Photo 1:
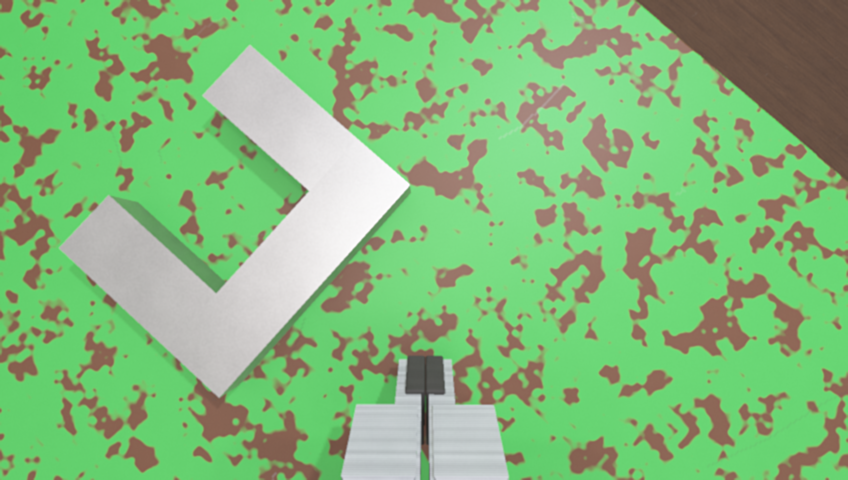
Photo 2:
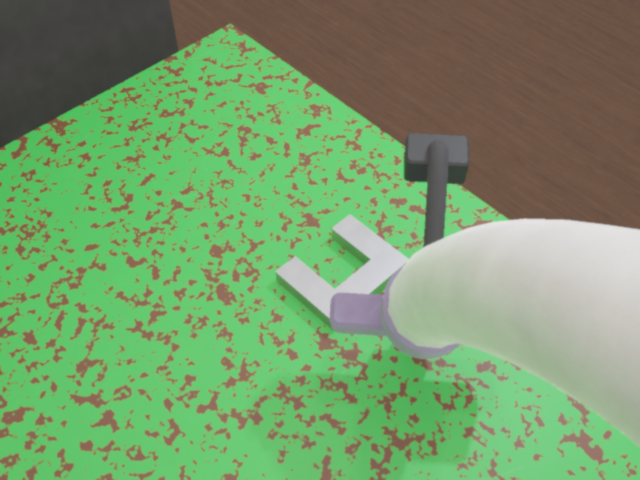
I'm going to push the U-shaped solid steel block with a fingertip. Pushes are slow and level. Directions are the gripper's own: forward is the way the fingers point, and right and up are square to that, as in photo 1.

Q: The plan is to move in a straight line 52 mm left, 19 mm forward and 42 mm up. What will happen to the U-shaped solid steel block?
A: It slides along with almost no turn.
